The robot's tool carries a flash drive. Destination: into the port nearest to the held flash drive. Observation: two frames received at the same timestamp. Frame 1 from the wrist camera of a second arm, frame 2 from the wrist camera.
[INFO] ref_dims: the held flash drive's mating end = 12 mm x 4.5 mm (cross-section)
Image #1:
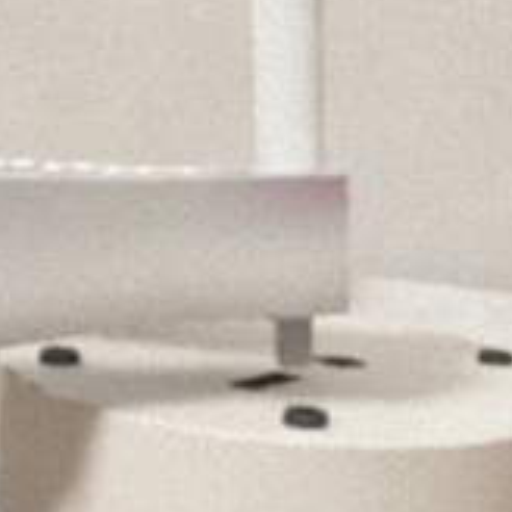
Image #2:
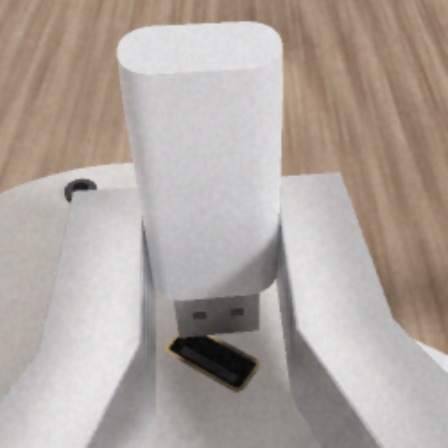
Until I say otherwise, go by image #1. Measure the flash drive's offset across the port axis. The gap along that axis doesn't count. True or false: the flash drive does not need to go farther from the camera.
False
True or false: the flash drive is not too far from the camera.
True
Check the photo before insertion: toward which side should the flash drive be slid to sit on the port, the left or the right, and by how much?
The left, 3.5 mm
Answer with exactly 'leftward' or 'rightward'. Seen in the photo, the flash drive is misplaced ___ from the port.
rightward
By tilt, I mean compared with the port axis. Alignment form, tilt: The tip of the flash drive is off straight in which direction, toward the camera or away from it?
The tip is off straight by 3° toward the camera.
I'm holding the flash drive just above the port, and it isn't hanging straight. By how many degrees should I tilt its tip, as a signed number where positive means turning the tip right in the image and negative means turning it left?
-6°
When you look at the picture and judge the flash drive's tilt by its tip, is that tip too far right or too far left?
The tip is too far right.
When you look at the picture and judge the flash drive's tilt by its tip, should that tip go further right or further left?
The tip should go further left.
